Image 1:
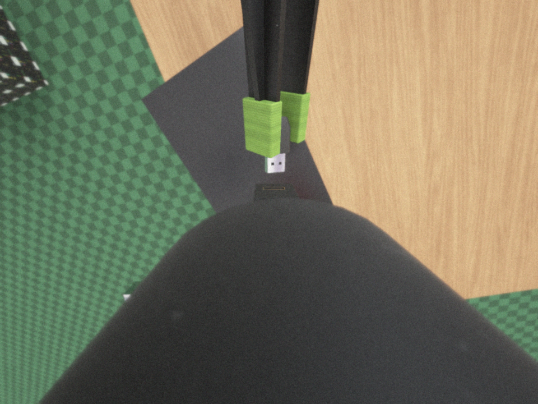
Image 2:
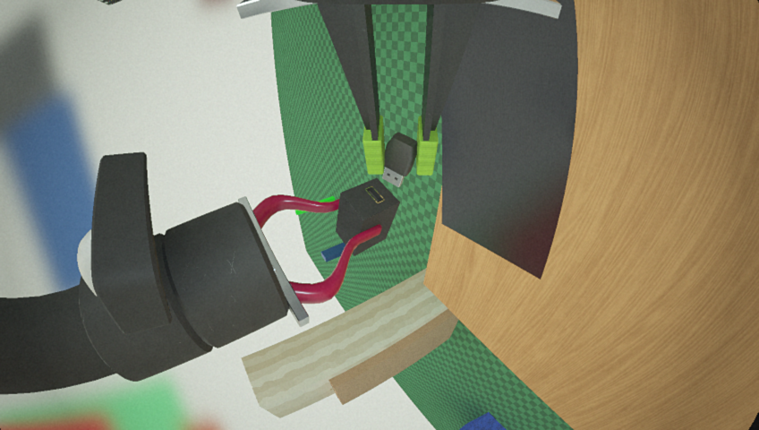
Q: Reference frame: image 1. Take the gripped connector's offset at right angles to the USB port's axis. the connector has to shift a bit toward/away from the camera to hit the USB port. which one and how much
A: toward, 10.9 mm
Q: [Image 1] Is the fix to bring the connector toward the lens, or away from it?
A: Toward the lens, 10.9 mm.
